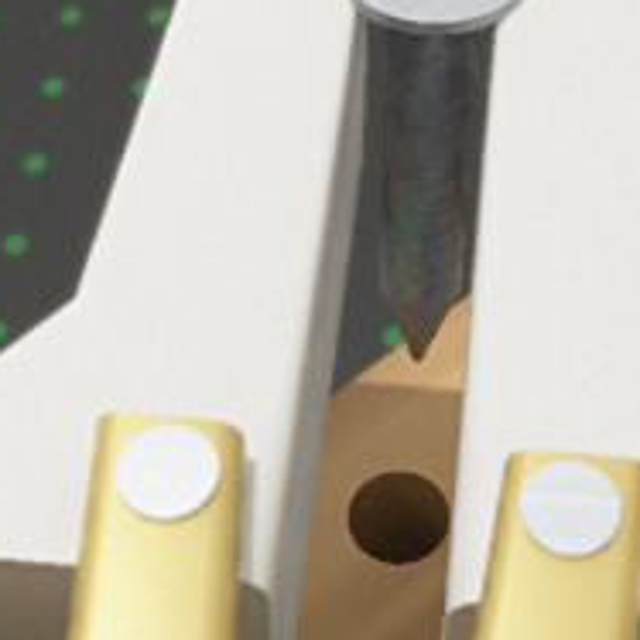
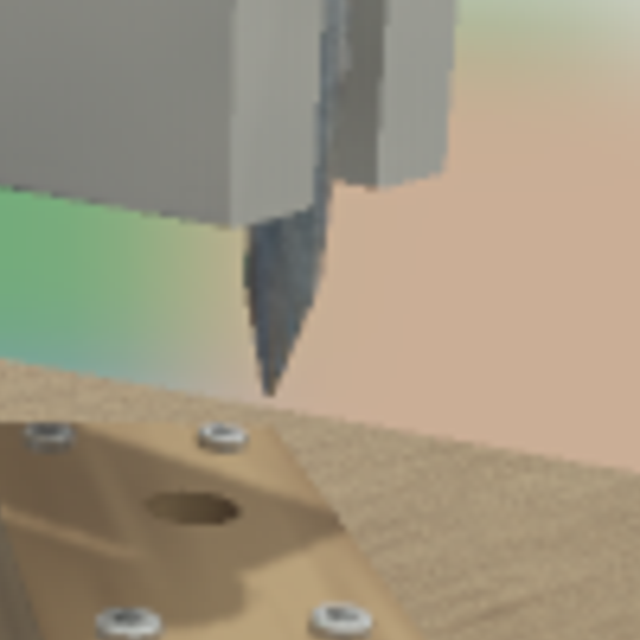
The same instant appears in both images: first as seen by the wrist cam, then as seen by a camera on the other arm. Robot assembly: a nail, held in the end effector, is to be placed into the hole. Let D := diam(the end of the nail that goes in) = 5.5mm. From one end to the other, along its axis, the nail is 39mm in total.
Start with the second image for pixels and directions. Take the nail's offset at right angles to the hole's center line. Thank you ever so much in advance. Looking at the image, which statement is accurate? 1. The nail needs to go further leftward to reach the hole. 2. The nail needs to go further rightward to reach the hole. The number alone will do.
1
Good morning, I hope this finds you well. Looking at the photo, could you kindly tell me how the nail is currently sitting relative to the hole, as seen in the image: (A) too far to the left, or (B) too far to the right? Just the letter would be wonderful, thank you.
B
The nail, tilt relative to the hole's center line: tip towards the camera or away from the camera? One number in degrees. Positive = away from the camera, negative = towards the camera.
+0.6
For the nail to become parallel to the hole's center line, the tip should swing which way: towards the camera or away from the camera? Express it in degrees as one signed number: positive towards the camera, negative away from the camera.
+0.6
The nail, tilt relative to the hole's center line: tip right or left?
Left
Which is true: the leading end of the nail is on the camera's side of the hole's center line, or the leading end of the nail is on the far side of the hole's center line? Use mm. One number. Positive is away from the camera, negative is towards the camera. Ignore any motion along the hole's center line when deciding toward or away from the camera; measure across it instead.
-4
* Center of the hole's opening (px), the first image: (398, 516)
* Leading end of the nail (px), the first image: (417, 357)
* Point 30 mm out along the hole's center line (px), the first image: (411, 257)
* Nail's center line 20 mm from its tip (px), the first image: (425, 165)
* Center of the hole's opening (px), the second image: (192, 507)
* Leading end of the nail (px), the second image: (268, 393)
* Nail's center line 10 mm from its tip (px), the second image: (284, 254)
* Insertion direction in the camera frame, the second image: [-0.10, 0.89, 0.45]
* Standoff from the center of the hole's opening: 10 mm
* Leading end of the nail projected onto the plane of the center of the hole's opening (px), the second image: (258, 530)
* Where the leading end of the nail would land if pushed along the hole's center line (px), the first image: (413, 440)
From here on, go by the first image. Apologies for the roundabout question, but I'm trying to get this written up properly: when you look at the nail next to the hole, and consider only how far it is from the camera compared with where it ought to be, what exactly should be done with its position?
Move it closer to the camera
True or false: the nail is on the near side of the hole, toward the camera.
False
